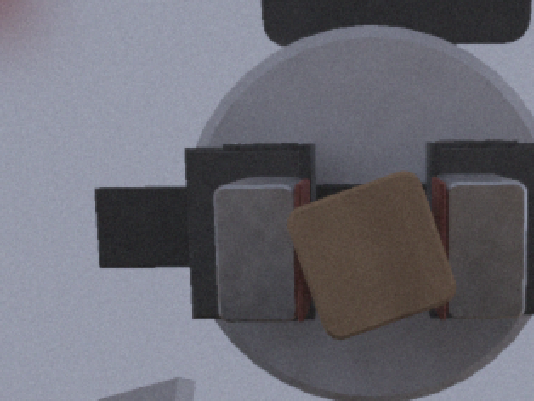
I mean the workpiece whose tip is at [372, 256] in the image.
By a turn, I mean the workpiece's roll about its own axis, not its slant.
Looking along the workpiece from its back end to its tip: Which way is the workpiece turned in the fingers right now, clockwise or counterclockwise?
Clockwise
